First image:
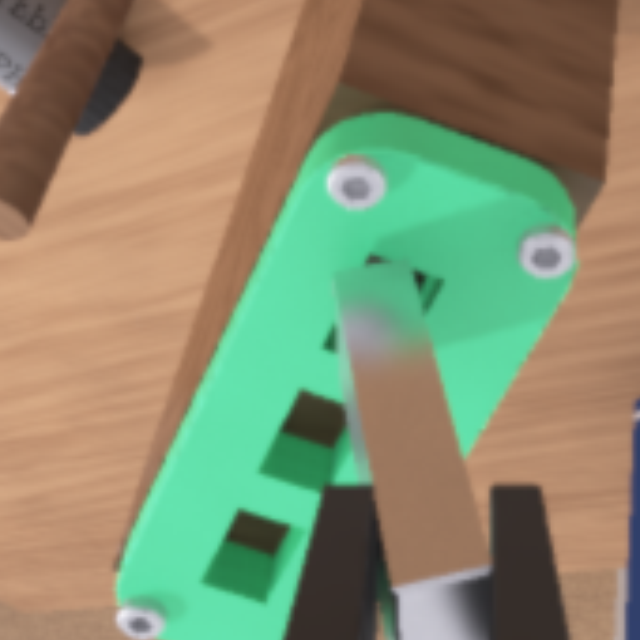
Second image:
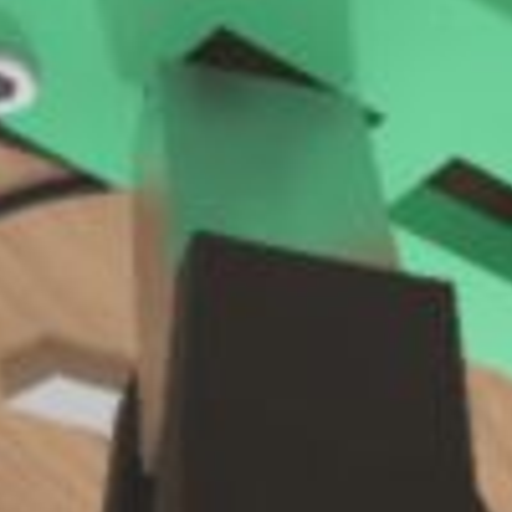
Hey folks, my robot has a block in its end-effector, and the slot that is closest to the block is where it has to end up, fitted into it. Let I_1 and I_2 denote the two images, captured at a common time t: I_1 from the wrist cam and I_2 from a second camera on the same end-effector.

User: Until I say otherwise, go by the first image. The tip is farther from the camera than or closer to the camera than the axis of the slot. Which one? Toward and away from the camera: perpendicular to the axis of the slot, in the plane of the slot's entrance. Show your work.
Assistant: The first image: tip at (372, 314), slot at (381, 315)
The second image: tip at (244, 122), slot at (265, 105)
Let g be the gap along the axis, d the offset away from the first image's camera, and s the offset to the right in the first image
s ≈ -1.1 mm
In the first image it looks 0.0 mm out along the axis: 0.72 g + 0.69 d = 0.0
In the second image it looks -1.7 mm across the axis (right is positive): 0.91 d + 0.42 s = -1.7
Solving: g = 1.3 mm, d = -1.4 mm
Answer: closer

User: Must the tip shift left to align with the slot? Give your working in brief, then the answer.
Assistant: Tip at (372, 314), slot at (381, 315)
Gap along the axis ≈ 1.3 mm
Pushed straight in, it lands at (373, 305)
Its miss has a component of 9.2 px left
Scale that way ≈ 8.09 px/mm
Offset = 9.2 / 8.09 = 1.1 mm
Answer: no

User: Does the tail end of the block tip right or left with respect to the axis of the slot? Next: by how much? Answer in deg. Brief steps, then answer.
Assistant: Tip at (372, 314)
30 mm back along its center line: (422, 540)
If it were straight, that would be at (340, 550)
The difference has a component of 80.3 px right
At about 10.12 px/mm, that's 80.3 / 10.12 = 7.9 mm
Its tail end leans asin(7.9 / 30) = 15° that way, so its tip points left
Answer: right, 15°

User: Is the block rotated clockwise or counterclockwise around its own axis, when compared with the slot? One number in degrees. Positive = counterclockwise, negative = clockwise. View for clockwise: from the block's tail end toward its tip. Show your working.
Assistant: Across its tip, its midline runs from (339, 320) to (405, 307)
Matched to the slot, that would run from (341, 309) to (403, 318)
So it's rolled about 24° counterclockwise
Answer: +24

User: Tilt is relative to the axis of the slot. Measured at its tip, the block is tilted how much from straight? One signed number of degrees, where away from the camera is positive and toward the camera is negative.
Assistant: +3°

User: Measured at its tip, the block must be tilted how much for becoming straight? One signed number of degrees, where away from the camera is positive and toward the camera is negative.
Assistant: -3°

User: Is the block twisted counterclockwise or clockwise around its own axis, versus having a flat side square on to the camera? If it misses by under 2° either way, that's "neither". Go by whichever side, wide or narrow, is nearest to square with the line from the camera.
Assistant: clockwise

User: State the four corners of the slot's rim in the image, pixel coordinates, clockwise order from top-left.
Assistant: (369, 252), (445, 280), (393, 374), (320, 348)

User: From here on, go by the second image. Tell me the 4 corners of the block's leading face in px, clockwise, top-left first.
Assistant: (162, 60), (351, 97), (322, 180), (136, 144)

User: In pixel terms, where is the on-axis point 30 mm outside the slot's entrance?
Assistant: (271, 409)

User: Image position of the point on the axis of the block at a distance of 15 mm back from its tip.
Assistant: (258, 227)

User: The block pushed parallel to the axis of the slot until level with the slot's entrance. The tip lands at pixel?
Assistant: (243, 110)

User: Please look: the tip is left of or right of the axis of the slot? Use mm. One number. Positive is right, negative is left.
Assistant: -1.7

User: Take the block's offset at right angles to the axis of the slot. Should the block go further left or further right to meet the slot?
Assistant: right
